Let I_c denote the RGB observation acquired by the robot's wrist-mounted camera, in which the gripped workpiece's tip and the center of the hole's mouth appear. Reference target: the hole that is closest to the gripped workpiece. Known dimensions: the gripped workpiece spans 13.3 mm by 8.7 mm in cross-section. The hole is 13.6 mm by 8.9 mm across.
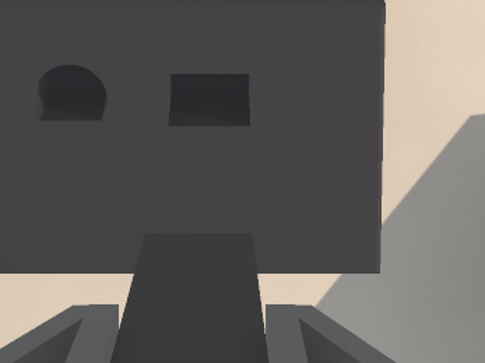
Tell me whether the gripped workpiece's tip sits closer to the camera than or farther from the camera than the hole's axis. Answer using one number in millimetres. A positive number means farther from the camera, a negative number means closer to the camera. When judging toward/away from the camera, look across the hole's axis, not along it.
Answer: 0.4
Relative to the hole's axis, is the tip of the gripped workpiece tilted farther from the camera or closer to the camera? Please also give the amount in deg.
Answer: Farther, 15.4 deg
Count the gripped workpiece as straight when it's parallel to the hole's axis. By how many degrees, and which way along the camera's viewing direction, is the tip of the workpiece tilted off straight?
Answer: 15.4° away from the camera
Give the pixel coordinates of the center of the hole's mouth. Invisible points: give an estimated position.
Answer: [209, 100]
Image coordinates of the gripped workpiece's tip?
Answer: [198, 267]
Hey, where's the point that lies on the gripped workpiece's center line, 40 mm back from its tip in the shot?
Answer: [193, 355]
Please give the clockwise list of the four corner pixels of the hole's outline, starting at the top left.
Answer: [167, 74], [250, 74], [250, 126], [167, 126]
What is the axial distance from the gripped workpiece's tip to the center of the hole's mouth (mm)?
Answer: 56.4 mm
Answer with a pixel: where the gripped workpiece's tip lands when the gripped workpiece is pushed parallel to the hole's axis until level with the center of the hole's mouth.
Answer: [204, 102]
